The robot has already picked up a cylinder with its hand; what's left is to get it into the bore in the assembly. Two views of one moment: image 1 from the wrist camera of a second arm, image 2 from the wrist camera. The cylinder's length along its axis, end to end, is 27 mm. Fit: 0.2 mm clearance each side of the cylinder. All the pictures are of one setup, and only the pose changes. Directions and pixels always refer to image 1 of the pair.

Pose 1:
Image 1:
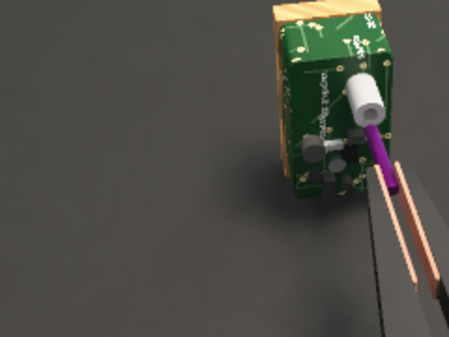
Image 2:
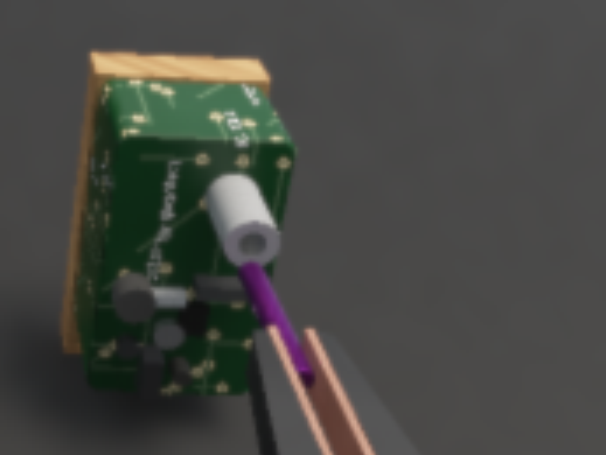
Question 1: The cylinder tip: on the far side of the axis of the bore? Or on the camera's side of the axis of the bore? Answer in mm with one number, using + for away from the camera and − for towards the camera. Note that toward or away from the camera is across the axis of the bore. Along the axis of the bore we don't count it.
4

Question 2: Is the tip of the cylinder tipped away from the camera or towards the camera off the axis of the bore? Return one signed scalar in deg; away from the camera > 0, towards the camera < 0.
3
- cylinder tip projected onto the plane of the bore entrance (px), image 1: (369, 127)

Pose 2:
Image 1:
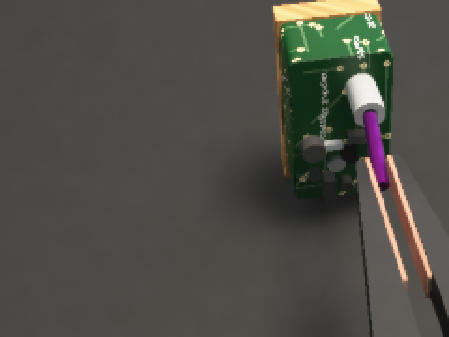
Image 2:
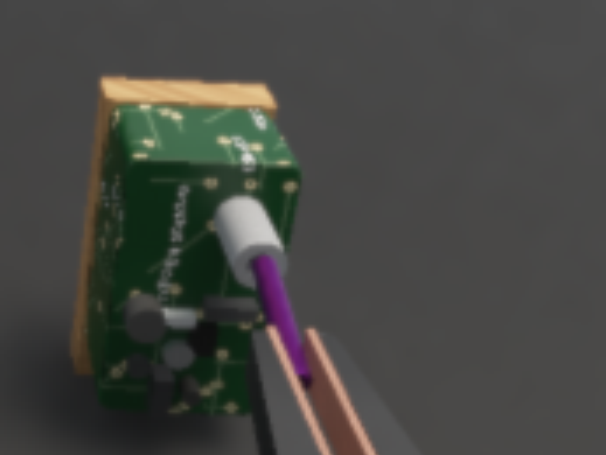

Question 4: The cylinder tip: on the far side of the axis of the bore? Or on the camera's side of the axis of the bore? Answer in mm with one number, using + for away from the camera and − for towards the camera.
-3
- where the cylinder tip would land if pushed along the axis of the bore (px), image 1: (366, 107)

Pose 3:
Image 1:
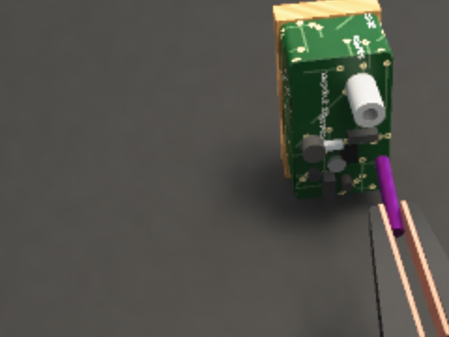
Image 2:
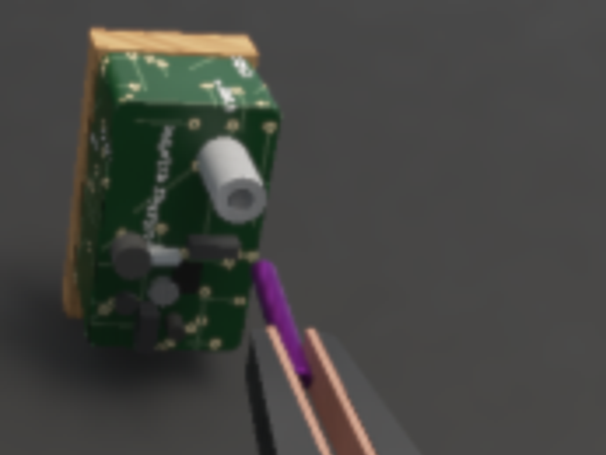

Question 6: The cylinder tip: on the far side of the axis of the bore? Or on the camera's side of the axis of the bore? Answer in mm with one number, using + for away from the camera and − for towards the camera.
3

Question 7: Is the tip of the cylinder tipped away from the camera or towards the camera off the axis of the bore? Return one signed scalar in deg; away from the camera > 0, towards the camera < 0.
3
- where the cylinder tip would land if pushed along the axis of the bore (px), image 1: (369, 124)
